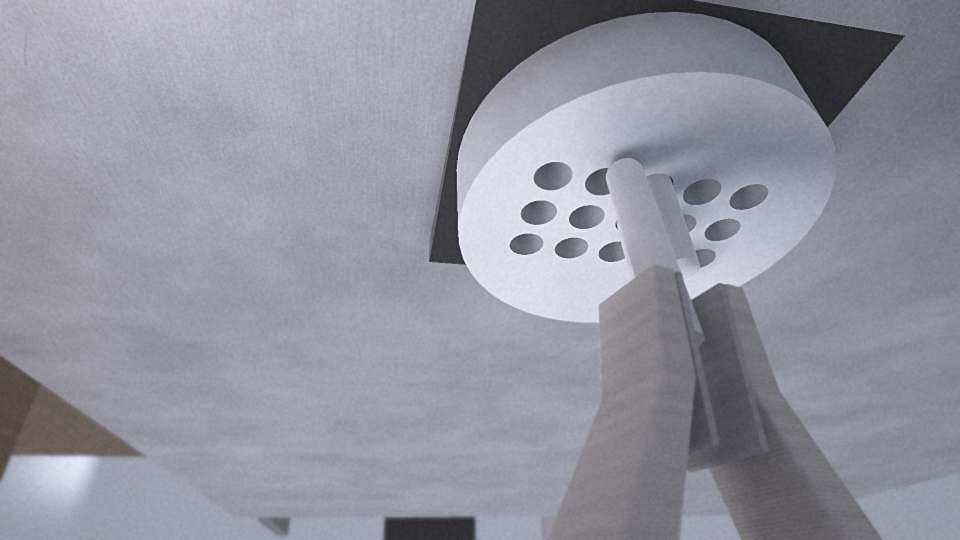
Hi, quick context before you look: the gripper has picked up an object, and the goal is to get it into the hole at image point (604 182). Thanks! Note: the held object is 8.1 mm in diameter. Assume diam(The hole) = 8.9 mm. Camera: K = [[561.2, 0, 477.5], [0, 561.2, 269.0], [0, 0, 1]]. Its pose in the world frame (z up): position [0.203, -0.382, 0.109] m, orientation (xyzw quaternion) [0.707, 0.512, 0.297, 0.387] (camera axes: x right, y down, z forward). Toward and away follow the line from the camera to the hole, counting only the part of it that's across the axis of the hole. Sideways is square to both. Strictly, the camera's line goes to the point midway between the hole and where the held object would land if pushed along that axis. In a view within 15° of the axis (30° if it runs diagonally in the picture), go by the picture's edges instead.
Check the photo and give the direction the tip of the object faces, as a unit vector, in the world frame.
[0.10, -0.07, -0.99]
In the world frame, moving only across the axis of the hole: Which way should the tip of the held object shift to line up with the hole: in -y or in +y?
-y
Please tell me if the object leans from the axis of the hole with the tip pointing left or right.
left
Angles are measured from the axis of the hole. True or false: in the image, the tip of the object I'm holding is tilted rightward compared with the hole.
False
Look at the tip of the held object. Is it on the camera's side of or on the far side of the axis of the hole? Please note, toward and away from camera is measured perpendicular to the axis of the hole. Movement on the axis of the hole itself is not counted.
camera's side
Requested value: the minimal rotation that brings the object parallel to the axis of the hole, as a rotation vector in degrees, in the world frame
[2, 1, 0]
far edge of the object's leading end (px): (626, 182)
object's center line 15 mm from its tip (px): (639, 220)
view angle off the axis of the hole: 47°
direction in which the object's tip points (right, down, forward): [-0.06, -0.78, 0.62]
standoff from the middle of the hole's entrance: 2.8 mm
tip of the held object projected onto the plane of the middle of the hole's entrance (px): (620, 162)
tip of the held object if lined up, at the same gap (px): (606, 190)
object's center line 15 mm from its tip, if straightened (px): (637, 222)
